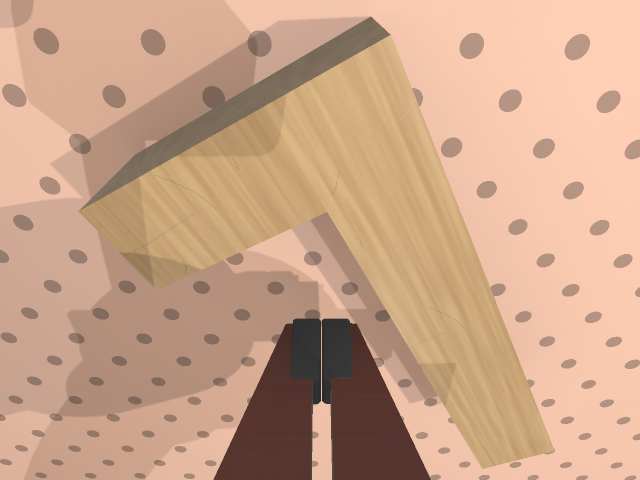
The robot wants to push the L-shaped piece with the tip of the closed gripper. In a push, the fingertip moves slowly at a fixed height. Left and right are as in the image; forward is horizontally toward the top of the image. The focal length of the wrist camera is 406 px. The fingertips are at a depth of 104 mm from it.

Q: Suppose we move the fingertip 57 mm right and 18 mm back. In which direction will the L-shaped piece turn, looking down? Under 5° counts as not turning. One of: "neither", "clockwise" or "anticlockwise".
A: anticlockwise

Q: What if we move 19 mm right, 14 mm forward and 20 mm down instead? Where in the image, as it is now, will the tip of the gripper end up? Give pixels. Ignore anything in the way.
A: (390, 241)

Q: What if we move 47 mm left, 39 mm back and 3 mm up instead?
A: (166, 426)
